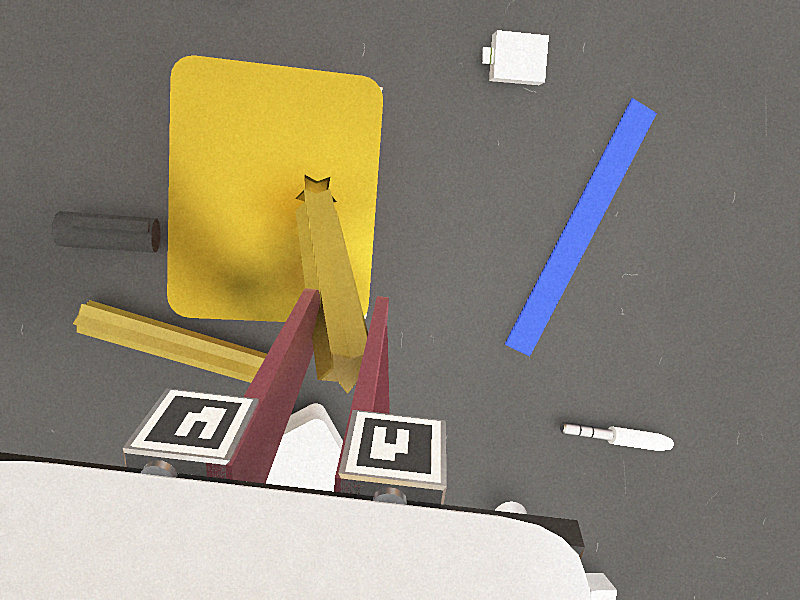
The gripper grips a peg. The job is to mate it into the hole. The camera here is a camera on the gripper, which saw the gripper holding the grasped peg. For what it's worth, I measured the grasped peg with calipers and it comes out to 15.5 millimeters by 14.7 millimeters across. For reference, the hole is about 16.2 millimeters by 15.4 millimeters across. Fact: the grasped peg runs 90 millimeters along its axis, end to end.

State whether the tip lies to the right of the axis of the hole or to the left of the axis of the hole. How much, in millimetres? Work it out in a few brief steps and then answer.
Tip at (316, 204), hole at (316, 193)
Gap along the axis ≈ 11.4 mm
Pushed straight in, it lands at (316, 204)
Its miss has a component of 0.8 px to the left
Scale that way ≈ 2.59 px/mm
Offset = 0.8 / 2.59 = 0.3 mm
So: 0.3 mm left
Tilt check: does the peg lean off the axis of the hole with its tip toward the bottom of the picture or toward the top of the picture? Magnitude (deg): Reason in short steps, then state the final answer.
Tip at (316, 204)
50 mm back along its center line: (331, 280)
If it were straight, that would be at (319, 203)
The difference has a component of 78.0 px toward the bottom of the picture
At about 3.43 px/mm, that's 78.0 / 3.43 = 22.7 mm
Its back end leans asin(22.7 / 50) = 27° that way, so its tip points toward the top of the picture
So: 27 degrees up
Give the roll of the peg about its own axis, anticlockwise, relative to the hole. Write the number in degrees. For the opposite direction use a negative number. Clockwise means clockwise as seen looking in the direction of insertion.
4
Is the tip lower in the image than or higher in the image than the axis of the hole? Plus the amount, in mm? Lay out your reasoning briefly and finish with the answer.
Tip at (316, 204), hole at (316, 193)
Gap along the axis ≈ 11.4 mm
Pushed straight in, it lands at (316, 204)
Its miss has a component of 11.0 px toward the bottom of the picture
Scale that way ≈ 2.61 px/mm
Offset = 11.0 / 2.61 = 4.2 mm
So: 4.2 mm lower
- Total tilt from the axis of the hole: 27 degrees
